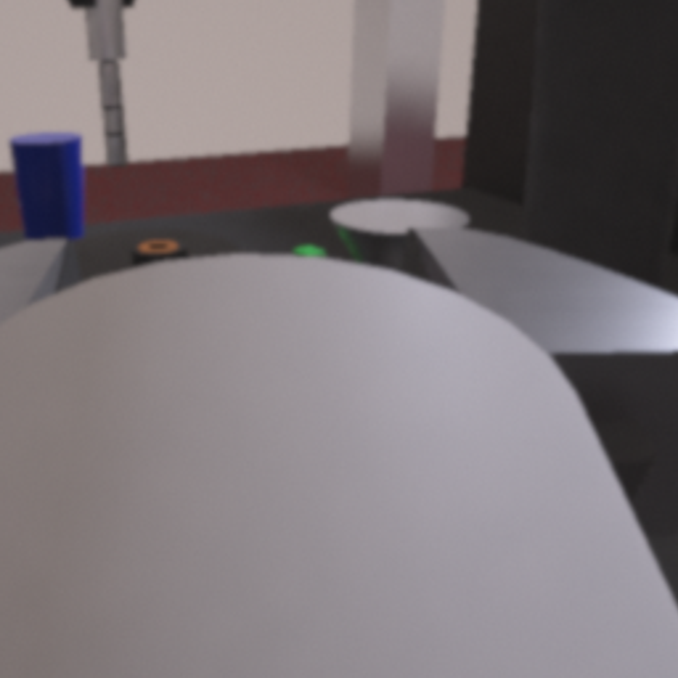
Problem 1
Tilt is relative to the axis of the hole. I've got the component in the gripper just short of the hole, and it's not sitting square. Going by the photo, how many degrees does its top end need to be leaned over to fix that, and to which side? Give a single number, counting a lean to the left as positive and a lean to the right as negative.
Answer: -2°
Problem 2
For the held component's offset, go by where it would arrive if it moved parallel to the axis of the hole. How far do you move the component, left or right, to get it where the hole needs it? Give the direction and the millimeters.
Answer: 10.9 mm right
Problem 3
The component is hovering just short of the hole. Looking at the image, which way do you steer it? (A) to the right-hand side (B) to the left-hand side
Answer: A
